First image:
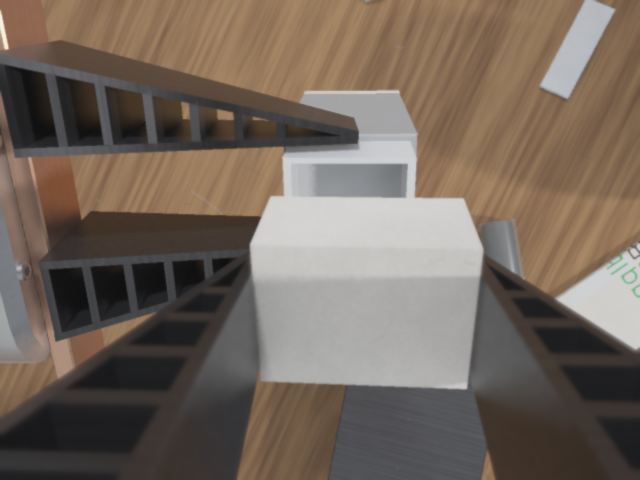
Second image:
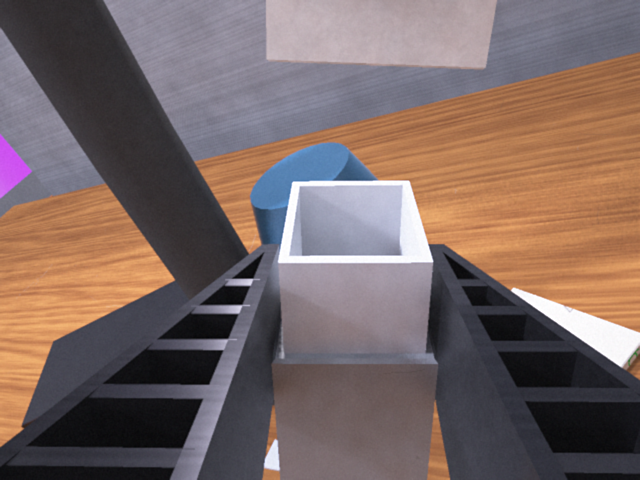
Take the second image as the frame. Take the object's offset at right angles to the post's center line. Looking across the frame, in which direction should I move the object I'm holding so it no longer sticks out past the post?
To the left.
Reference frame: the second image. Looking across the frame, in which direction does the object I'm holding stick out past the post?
To the right.
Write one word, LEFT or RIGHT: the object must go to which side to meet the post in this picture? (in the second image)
LEFT
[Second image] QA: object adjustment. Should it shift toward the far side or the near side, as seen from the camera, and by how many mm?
Near side, 3.6 mm
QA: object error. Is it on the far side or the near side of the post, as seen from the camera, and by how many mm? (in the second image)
Far side, 3.6 mm
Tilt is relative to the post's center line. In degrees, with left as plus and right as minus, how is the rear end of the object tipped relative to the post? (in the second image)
-3°
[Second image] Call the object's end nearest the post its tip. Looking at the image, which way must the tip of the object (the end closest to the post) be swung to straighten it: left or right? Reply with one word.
right
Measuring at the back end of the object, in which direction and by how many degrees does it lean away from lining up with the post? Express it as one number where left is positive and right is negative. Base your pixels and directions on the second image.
-3°
